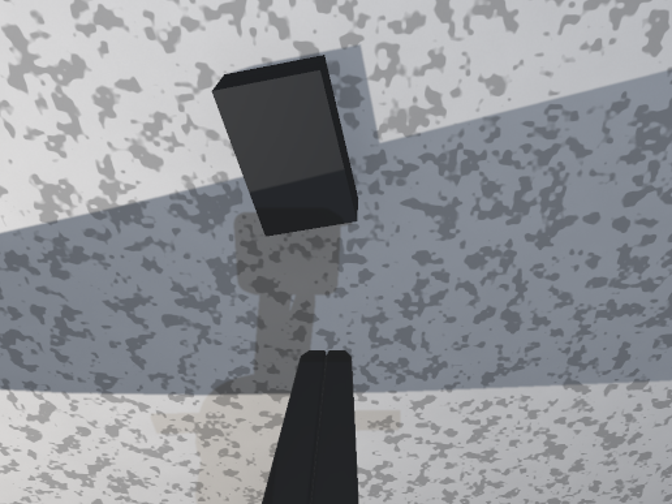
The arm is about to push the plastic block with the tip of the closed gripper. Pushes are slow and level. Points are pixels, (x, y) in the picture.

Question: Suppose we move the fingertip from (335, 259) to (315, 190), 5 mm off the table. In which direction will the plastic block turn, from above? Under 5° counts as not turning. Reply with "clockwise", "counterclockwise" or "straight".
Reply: straight
